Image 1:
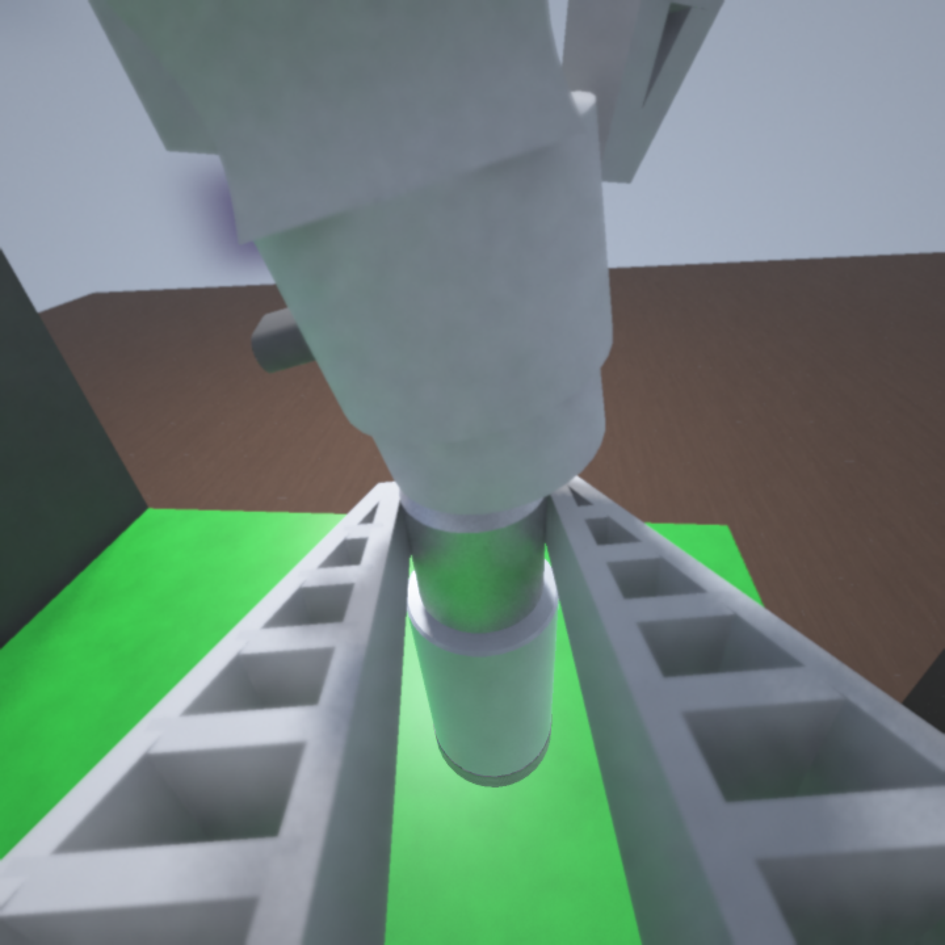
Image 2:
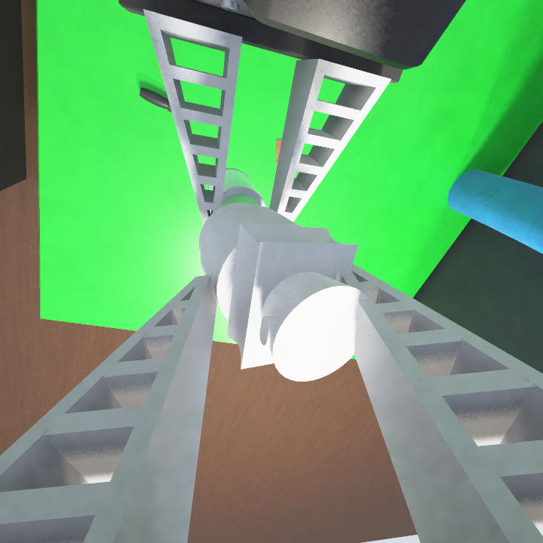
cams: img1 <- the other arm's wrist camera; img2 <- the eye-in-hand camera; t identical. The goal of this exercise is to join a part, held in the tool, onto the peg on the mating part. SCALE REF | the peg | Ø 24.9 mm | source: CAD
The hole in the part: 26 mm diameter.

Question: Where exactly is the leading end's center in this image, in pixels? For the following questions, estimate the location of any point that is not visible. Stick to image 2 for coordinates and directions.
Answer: [238, 242]
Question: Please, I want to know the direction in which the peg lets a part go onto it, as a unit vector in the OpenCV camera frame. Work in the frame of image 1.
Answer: [0.07, 0.79, 0.61]
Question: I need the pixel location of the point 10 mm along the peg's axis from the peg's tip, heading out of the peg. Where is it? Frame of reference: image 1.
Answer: [467, 420]
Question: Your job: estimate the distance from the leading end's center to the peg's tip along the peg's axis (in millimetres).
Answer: 6.2 mm
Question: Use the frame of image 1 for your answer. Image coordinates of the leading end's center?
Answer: [493, 435]
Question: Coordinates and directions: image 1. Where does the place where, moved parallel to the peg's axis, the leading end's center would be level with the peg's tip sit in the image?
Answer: [495, 466]
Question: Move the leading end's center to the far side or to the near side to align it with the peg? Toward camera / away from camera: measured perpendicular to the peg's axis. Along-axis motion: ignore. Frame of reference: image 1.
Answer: Near side
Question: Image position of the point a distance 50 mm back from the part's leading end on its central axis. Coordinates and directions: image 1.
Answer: [374, 23]
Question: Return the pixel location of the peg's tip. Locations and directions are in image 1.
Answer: [471, 472]
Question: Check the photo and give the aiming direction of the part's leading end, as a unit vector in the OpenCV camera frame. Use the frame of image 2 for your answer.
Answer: [-0.39, -0.43, 0.82]
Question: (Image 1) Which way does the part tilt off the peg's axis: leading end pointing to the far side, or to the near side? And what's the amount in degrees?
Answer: Far side, 5°
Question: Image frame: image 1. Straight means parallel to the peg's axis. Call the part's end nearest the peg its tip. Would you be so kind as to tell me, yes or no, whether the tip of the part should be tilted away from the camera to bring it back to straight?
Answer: No
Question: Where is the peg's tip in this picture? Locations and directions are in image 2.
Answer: [246, 235]
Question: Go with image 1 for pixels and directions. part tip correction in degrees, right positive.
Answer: -11
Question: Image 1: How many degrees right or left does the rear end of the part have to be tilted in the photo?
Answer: 11° right.
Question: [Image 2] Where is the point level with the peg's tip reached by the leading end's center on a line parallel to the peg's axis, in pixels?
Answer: [237, 236]
